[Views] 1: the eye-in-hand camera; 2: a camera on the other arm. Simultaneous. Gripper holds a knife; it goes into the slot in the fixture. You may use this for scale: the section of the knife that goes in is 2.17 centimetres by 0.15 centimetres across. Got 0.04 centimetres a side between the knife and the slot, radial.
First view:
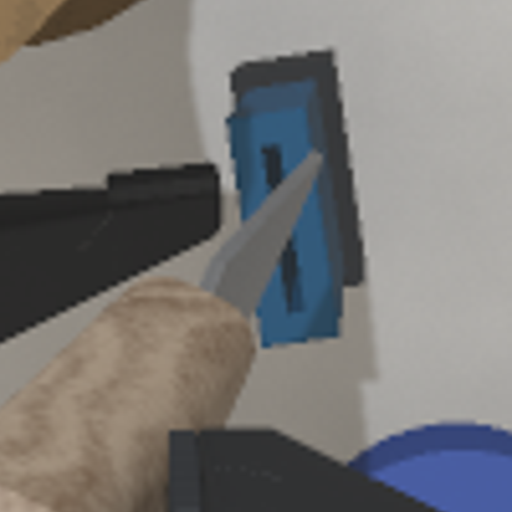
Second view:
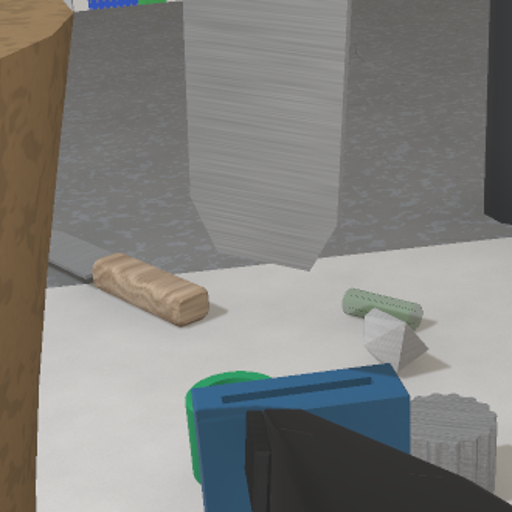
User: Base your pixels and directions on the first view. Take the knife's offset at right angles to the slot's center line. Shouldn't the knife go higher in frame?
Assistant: No

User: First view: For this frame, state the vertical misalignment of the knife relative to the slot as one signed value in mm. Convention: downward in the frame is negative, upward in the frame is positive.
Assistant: +3.7 mm

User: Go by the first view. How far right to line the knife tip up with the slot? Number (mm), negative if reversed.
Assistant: -1.9

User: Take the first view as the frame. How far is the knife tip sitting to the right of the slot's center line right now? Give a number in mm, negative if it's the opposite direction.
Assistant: +1.9

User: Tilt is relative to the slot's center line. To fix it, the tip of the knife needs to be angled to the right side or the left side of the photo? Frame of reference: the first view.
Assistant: It needs to be angled to the left side.

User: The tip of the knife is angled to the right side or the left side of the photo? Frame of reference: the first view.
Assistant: It is angled to the right side.

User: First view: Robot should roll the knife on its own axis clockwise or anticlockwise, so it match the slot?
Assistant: anticlockwise

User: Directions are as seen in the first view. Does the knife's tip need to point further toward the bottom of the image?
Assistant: Yes
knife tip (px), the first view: (292, 222)
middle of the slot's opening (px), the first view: (283, 229)
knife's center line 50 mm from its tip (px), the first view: (207, 324)
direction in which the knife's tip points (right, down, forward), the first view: [0.18, -0.27, 0.95]
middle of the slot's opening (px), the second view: (297, 390)
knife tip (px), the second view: (263, 260)
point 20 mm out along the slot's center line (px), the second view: (290, 263)
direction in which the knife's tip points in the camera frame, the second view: [0.02, 0.82, 0.57]
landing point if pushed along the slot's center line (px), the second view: (272, 385)
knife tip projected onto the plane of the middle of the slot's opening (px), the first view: (297, 201)
